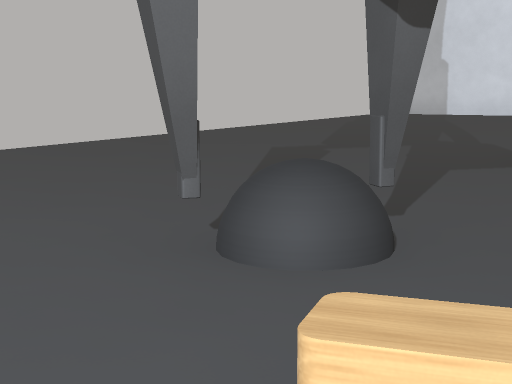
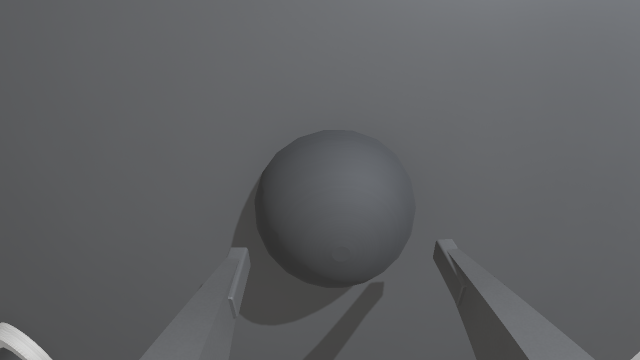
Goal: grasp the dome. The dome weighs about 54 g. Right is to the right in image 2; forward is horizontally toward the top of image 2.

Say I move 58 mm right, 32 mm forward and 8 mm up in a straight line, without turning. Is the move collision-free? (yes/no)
no
